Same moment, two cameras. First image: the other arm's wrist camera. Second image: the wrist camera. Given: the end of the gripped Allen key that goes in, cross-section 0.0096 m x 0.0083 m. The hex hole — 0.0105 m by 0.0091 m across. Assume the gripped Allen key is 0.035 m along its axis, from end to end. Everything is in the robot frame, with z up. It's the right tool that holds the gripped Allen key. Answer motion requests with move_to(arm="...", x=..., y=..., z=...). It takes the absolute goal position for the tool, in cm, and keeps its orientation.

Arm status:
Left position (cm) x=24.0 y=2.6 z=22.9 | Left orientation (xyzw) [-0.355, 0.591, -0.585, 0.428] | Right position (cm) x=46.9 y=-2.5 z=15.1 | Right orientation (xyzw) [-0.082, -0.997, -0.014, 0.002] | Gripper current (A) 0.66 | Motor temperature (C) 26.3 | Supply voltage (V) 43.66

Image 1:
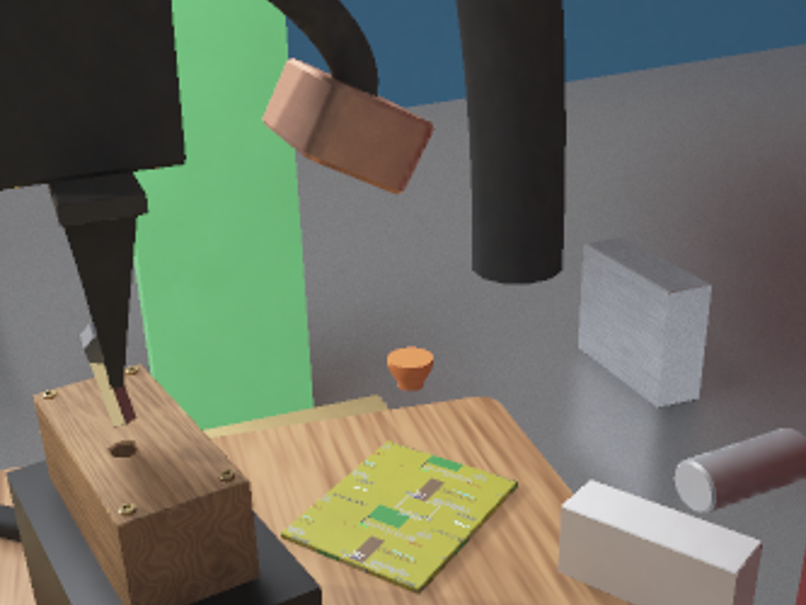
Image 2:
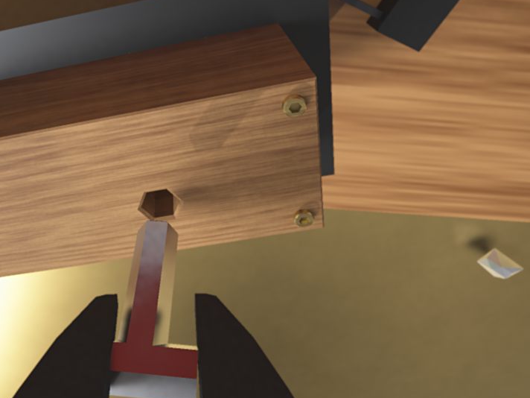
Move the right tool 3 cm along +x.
move_to(arm="right", x=49.9, y=-2.5, z=15.1)
